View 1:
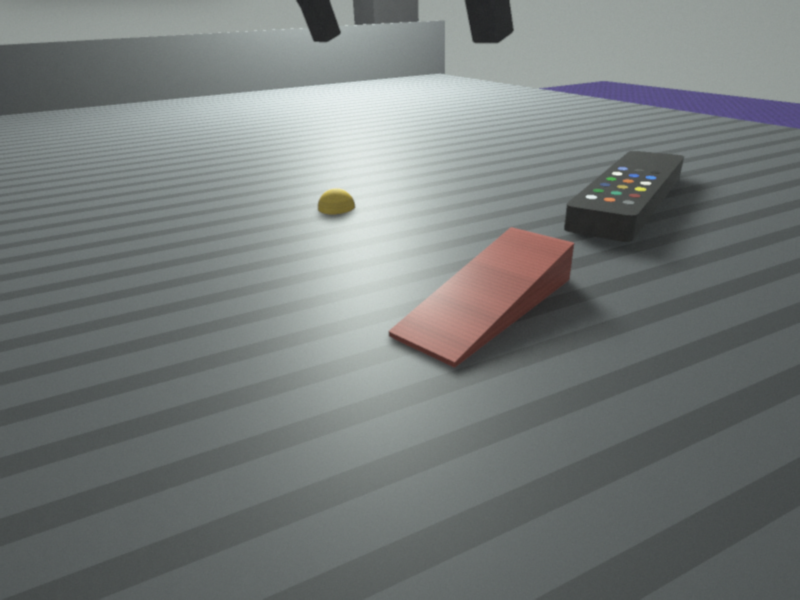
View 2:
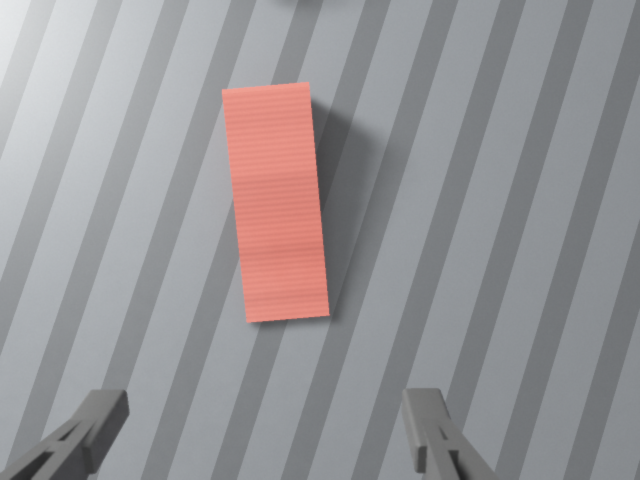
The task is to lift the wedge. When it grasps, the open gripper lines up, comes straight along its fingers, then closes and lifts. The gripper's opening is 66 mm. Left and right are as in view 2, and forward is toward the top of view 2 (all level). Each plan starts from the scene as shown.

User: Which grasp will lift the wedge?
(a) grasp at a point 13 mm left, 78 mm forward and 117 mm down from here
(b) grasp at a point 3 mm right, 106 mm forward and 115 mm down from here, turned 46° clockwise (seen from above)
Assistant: (a)

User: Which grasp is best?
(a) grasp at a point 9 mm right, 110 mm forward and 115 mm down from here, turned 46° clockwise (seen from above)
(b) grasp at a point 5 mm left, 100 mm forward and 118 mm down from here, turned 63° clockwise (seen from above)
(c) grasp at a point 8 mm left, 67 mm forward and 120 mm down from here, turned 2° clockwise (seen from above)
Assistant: (c)

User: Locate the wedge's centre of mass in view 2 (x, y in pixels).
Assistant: (275, 178)

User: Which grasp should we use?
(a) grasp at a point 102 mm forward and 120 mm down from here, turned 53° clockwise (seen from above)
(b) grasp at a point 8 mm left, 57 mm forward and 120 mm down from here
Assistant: (b)

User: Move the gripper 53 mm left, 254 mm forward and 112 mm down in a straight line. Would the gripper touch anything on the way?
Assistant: Yes.

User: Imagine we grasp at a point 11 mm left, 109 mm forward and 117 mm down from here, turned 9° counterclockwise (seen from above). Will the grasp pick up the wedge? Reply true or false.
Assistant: true

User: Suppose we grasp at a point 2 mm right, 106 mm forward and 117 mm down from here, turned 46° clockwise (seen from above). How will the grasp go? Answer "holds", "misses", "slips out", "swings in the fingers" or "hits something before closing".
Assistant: slips out

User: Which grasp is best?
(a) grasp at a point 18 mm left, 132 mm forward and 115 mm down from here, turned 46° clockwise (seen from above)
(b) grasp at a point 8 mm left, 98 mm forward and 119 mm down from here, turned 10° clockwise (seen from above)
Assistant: (b)

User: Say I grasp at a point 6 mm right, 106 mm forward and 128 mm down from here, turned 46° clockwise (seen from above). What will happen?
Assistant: A finger hits the table on the way in.
